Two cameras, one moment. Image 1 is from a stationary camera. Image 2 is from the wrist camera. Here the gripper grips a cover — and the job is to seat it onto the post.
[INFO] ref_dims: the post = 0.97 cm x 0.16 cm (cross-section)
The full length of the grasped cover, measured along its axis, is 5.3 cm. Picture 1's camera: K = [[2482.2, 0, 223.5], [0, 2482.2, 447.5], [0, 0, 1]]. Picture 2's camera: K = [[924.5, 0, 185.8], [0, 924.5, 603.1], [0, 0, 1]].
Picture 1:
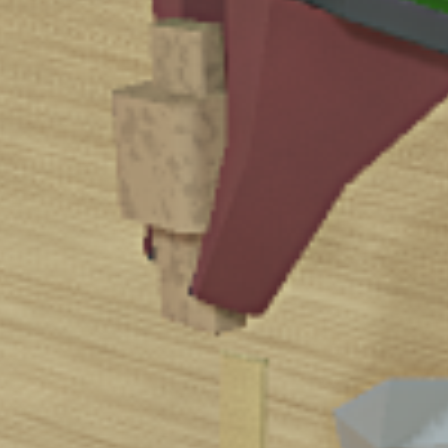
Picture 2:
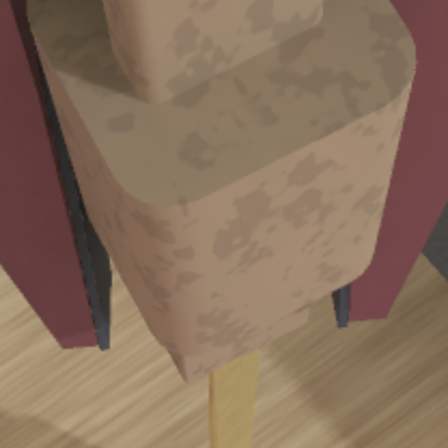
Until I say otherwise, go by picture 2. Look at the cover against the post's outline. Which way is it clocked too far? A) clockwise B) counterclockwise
A
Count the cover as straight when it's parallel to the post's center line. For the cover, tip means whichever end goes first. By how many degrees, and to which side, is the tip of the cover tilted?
2° to the right
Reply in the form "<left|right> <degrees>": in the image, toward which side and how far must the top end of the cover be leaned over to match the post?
right 2
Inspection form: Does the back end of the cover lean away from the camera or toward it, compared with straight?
The back end leans 4° toward the camera.
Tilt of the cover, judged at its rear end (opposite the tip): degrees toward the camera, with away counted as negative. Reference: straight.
4°
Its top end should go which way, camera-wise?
Away from the camera.
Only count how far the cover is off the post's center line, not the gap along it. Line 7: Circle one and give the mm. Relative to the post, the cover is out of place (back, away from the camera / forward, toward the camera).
Forward, toward the camera, 7.1 mm
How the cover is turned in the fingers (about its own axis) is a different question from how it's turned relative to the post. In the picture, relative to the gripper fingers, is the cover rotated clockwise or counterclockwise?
It's rotated counterclockwise.
